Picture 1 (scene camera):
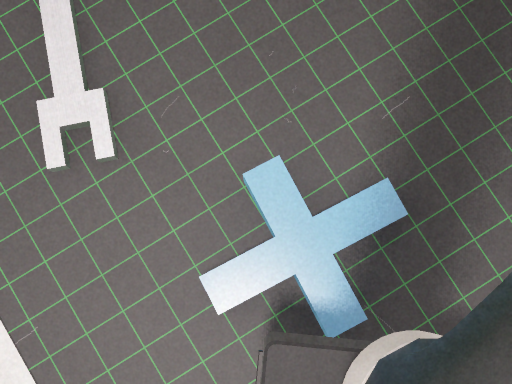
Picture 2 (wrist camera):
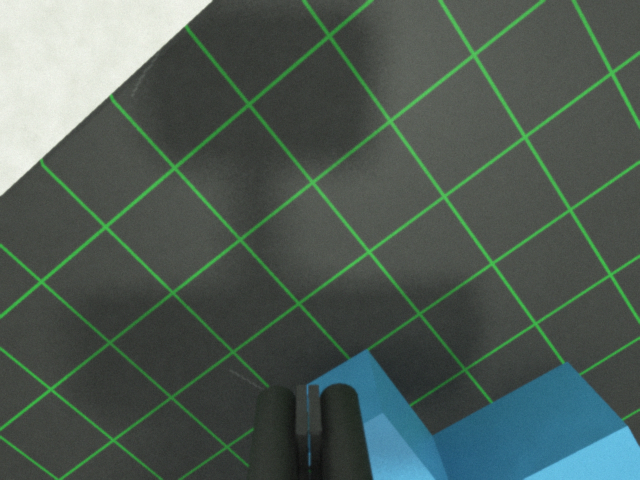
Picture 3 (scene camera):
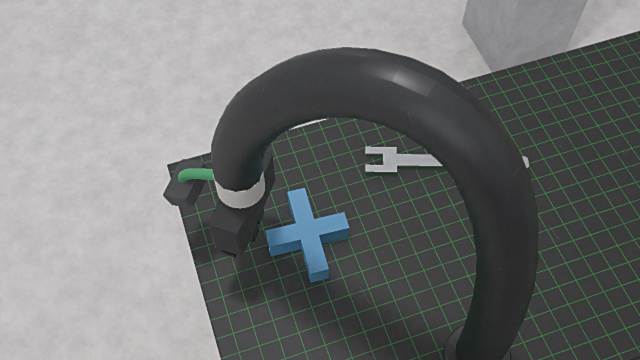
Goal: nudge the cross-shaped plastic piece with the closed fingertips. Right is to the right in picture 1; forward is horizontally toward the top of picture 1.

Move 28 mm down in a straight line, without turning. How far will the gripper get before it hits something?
All the way
